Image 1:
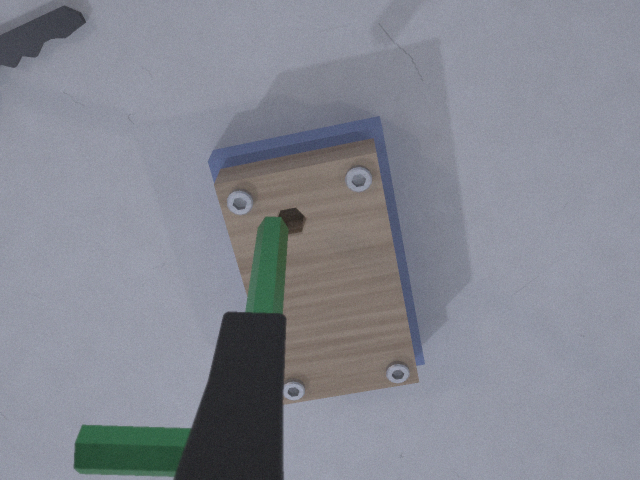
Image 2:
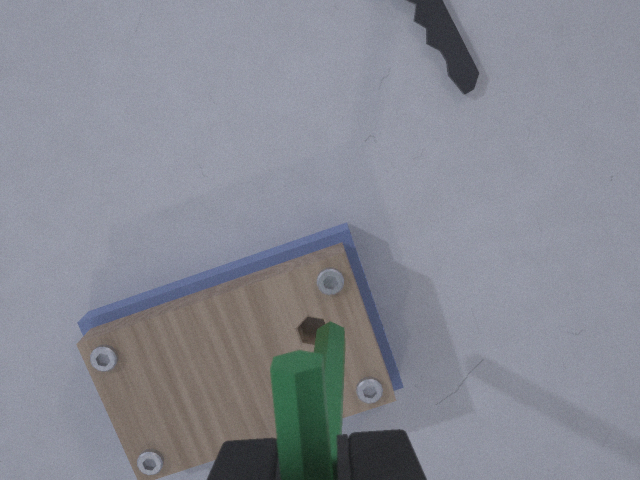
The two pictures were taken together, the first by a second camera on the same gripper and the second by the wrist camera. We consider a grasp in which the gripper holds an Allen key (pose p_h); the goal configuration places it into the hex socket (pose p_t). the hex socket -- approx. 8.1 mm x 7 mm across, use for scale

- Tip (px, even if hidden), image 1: [273, 227]
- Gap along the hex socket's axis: 13.5 mm
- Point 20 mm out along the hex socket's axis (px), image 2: [313, 362]
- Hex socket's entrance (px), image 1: [291, 221]
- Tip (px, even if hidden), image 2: [331, 335]
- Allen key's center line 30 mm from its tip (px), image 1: [265, 299]

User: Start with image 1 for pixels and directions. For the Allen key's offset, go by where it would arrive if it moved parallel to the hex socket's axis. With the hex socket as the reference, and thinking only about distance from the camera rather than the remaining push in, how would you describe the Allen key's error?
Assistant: Closer to the camera than the target

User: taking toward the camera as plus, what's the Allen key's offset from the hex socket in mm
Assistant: +4.1 mm
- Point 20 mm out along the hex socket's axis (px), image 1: [286, 257]

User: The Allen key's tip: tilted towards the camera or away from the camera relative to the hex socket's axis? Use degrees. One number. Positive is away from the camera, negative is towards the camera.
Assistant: -4

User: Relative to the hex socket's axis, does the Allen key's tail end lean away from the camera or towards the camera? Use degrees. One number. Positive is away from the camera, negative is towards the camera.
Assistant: 4

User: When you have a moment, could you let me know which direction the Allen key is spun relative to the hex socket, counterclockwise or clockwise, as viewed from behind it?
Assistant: Clockwise

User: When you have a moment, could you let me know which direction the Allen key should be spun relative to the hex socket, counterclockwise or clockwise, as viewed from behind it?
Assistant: Counterclockwise
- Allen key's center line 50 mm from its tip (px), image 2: [320, 452]
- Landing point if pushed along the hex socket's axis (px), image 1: [276, 205]
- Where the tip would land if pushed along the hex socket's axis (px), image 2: [329, 316]
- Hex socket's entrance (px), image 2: [313, 331]

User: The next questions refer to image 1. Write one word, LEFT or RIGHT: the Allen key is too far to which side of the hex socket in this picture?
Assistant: LEFT

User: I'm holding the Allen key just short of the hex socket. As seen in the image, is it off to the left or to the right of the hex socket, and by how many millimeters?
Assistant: To the left, 4.1 mm
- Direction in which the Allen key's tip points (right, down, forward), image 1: [-0.01, -0.49, 0.87]

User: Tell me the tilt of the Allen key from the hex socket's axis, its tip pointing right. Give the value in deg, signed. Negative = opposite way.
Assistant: -2

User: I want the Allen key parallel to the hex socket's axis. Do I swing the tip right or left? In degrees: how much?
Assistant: Right, 2°
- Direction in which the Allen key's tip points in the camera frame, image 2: [0.05, -0.24, 0.97]

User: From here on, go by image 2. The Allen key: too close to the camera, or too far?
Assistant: Too close

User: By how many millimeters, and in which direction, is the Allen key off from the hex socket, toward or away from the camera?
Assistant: 3.9 mm toward the camera
